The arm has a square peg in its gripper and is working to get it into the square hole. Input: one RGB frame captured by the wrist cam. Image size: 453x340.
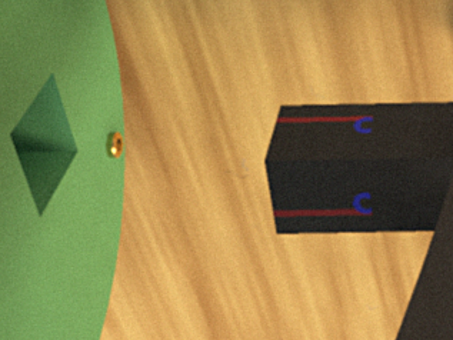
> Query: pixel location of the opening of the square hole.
(46, 143)

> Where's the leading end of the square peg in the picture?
(278, 168)

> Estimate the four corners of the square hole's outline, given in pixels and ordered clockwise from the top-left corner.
(52, 72), (77, 151), (40, 217), (9, 134)

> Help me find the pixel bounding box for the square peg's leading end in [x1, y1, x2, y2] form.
[264, 105, 291, 234]

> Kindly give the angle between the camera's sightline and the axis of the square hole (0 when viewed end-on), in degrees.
65°

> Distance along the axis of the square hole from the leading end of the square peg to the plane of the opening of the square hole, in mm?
38.3 mm

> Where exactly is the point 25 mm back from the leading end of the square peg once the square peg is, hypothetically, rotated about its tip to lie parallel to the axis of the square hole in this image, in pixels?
(431, 165)

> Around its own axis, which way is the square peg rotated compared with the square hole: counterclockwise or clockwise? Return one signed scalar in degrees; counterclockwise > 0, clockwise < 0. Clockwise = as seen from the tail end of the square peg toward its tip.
-1

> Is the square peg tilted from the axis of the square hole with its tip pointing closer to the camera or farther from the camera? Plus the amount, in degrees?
0°

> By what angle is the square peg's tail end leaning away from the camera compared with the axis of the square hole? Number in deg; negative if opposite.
0

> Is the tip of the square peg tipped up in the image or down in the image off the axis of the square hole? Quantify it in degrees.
0°
